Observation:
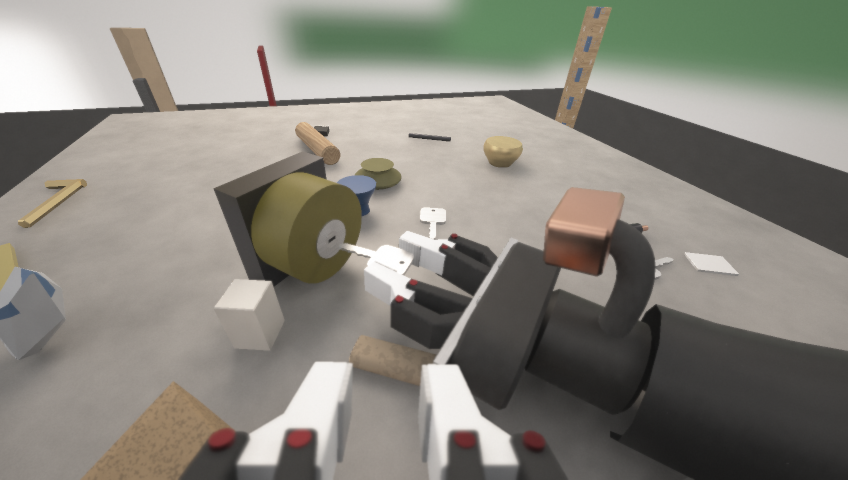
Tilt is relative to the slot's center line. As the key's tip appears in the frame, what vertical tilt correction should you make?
Tip tilted up
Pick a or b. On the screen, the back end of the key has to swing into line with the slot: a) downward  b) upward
a
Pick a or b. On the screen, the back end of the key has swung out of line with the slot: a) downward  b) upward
b
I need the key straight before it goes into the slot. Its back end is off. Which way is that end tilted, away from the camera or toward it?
Away from the camera.
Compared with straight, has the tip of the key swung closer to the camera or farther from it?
closer
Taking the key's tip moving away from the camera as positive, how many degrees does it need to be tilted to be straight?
5°
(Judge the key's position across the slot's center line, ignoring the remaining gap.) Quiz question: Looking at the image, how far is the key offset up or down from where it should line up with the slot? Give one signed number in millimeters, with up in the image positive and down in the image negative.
-2.2 mm
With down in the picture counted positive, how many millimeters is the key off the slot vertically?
2.2 mm
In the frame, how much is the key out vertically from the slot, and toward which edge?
2.2 mm, toward the bottom edge
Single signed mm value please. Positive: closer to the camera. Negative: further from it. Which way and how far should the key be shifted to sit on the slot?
2.4
